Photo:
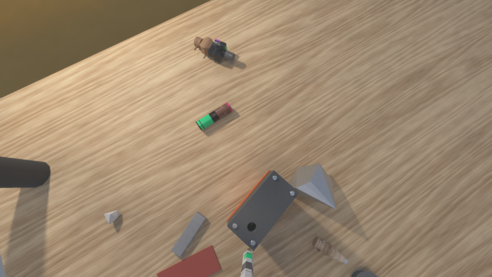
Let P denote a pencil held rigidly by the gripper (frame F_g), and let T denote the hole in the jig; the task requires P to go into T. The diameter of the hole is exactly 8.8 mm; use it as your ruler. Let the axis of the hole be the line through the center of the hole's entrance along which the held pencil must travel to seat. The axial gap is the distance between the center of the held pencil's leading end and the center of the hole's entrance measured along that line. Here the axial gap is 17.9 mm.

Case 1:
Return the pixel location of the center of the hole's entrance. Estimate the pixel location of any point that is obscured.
(251, 227)
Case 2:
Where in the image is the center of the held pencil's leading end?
(248, 247)
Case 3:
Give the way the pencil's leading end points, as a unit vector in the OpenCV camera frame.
[0.03, 0.14, 0.99]
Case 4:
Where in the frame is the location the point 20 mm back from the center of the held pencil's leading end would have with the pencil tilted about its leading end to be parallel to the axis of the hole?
(250, 256)
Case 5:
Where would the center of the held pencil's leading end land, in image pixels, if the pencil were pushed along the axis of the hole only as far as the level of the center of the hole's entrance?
(247, 241)
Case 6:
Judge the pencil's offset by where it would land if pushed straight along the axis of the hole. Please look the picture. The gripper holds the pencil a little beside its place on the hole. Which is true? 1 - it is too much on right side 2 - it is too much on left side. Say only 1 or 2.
2
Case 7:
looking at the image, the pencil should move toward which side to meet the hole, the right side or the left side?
the right side
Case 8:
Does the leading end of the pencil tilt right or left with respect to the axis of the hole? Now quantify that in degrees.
5° right
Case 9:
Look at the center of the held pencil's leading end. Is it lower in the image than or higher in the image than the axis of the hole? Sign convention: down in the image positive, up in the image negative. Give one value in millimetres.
12.8
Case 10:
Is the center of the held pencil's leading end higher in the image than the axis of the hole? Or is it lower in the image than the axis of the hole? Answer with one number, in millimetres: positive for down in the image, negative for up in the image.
12.8
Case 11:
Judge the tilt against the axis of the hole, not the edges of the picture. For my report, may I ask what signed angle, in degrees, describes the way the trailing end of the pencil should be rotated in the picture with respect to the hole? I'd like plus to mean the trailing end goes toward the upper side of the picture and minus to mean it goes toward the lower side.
+3°
